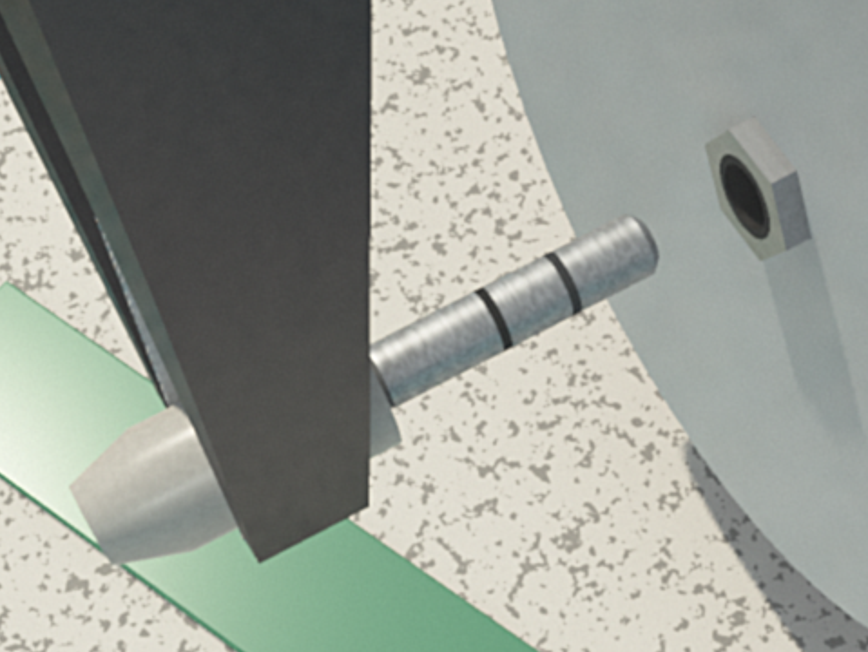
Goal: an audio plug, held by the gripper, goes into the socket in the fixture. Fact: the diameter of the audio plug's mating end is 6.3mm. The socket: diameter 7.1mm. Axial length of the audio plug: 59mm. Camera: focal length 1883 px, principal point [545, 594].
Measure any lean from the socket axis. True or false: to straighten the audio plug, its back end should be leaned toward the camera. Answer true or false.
true

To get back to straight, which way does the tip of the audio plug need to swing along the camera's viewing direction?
Away from the camera

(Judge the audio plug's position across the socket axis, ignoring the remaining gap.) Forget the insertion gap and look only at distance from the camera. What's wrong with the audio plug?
Too close to the camera.
